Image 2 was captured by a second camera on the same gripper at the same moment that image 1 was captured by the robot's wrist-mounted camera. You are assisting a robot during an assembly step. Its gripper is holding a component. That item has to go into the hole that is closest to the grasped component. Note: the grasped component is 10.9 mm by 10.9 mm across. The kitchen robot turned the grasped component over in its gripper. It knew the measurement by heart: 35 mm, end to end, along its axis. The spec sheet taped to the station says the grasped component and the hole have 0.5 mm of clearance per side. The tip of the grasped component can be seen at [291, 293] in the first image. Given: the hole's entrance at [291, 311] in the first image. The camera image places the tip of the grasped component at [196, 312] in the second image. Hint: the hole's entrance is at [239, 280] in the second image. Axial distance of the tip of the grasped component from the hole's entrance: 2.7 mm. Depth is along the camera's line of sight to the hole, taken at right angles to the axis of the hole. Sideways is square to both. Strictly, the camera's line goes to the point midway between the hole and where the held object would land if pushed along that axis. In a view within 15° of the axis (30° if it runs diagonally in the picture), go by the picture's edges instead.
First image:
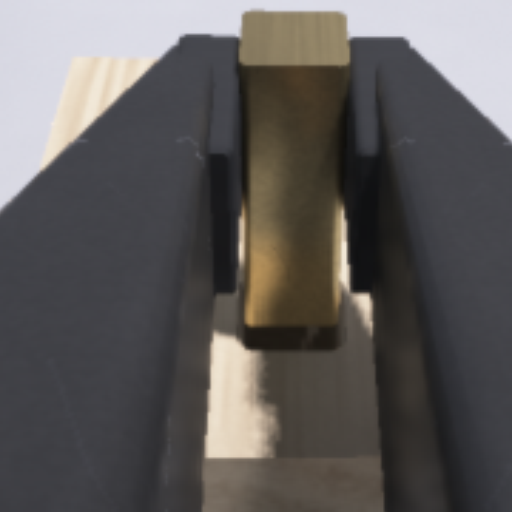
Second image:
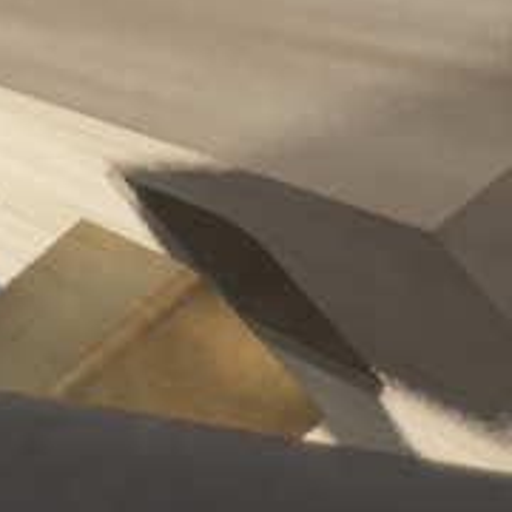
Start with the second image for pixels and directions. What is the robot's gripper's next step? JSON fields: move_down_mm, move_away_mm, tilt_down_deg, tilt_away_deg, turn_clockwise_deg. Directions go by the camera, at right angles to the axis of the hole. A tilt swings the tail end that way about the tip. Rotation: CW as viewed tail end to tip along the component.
{"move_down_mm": 0.2, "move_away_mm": -0.3, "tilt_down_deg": 0, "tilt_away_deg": 0, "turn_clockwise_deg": 0}
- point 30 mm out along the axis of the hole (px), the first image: [294, 105]
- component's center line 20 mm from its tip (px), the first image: [293, 159]
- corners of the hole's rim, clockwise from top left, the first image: [243, 277], [338, 277], [342, 347], [240, 347]
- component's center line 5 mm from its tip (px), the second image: [123, 375]
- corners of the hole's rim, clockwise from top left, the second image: [103, 173], [244, 229], [395, 402], [235, 322]
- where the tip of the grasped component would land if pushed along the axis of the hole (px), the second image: [235, 278]
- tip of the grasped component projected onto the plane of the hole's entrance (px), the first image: [291, 309]
